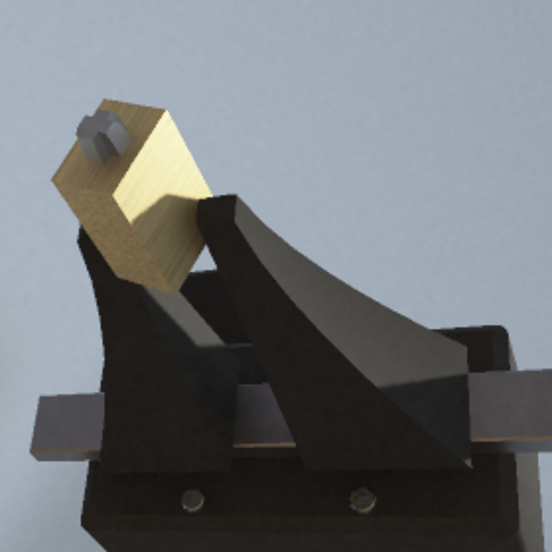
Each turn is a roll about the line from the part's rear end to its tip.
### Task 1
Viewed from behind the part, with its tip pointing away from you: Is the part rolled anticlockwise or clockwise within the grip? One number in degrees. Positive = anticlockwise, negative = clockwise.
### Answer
+24
